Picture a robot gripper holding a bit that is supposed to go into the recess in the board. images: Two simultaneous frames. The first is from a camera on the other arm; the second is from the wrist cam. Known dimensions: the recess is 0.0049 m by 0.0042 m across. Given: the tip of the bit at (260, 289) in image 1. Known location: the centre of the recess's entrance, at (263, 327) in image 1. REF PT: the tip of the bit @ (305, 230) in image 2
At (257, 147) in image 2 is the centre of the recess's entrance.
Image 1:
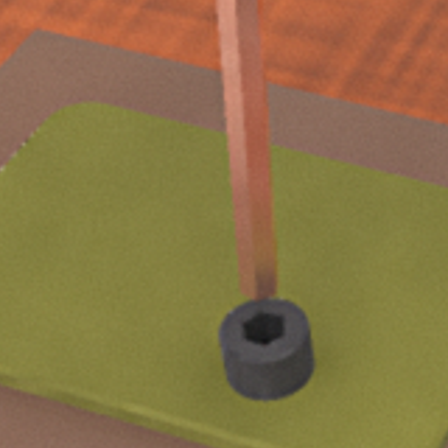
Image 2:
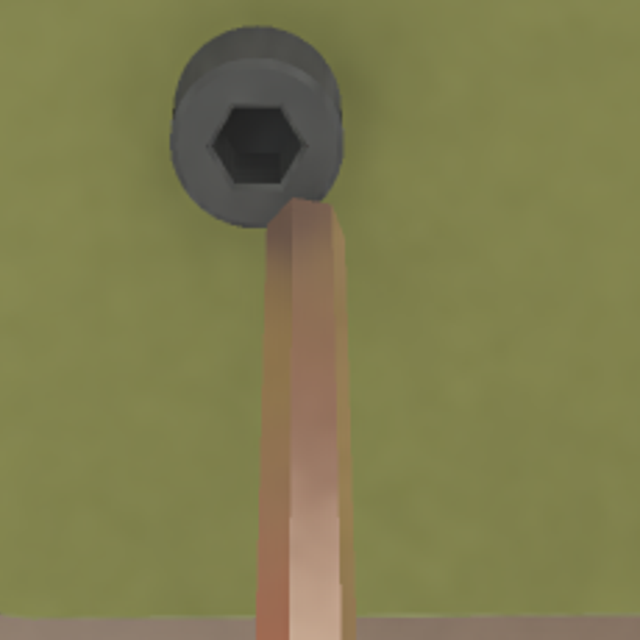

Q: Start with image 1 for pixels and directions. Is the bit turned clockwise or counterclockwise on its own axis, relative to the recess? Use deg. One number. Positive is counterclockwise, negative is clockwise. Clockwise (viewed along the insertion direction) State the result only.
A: -11
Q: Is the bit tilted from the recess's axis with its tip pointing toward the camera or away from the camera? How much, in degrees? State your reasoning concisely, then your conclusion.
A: If it were straight, the bit would be seen about 45° from end-on
It's seen about 51° from end-on
Its rear end leans 51 - 45 = 6° away from the camera, so its tip points toward the camera
Answer: toward, 6°
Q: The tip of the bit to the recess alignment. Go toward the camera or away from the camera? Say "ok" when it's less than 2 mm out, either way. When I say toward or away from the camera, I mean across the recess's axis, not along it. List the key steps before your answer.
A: Image 1: tip at (260, 289), recess at (263, 327)
Image 2: tip at (305, 230), recess at (257, 147)
Let g be the gap along the axis, d the offset away from image 1's camera, and s the offset to the right in image 1
s ≈ 0.3 mm
In image 1 it looks 3.9 mm out along the axis: 0.7 g + 0.72 d = 3.9
In image 2 it looks 2.7 mm across the axis (right is positive): 0.58 d - 0.82 s = 2.7
Solving: g = 0.3 mm, d = 5.1 mm
Answer: toward
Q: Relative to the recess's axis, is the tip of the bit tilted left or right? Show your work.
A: Tip at (260, 289)
30 mm back along its center line: (242, 44)
If it were straight, that would be at (221, 63)
The difference has a component of 23.8 px right
At about 10.83 px/mm, that's 23.8 / 10.83 = 2.2 mm
Its rear end leans asin(2.2 / 30) = 4° that way, so its tip points left
Answer: left
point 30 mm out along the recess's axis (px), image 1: (224, 100)
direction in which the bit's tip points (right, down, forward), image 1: [-0.04, 0.79, 0.62]
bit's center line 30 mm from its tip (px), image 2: (306, 551)
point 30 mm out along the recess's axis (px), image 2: (252, 384)
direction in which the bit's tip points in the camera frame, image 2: [0.00, -0.65, 0.76]
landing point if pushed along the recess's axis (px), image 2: (305, 227)
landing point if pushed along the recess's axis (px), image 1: (260, 291)
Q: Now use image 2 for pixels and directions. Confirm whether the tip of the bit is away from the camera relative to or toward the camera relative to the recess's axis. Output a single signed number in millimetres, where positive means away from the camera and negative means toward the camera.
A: 4.5
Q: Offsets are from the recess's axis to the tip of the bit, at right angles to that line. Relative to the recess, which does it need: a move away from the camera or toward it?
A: toward
